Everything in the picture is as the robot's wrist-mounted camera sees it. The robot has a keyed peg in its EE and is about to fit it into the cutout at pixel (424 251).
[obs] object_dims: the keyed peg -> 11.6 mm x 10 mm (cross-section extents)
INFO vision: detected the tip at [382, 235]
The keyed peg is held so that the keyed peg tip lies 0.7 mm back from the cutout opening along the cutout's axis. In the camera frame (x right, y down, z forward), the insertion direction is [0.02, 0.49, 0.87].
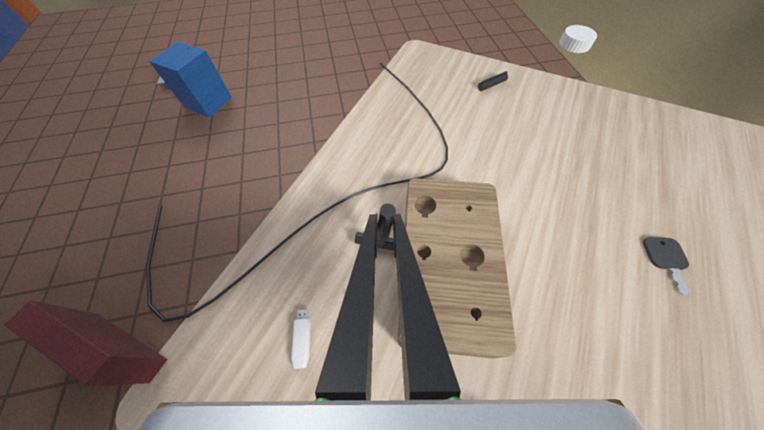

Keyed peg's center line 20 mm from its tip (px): [385, 222]
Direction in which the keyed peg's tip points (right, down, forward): [-0.09, 0.47, 0.88]
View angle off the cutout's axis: 23 deg
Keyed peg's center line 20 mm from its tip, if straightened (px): [382, 222]
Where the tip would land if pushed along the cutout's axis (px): [382, 235]
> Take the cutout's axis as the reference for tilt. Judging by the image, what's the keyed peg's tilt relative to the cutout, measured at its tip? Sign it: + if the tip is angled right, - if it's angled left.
-6°
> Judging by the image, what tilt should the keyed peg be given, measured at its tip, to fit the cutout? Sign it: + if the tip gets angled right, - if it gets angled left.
6°
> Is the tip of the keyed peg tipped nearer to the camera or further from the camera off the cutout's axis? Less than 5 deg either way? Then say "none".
none
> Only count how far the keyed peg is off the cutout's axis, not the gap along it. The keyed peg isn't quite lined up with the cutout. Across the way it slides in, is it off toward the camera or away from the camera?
away
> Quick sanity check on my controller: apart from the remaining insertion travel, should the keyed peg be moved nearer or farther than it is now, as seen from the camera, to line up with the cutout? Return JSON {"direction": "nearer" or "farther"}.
{"direction": "nearer"}
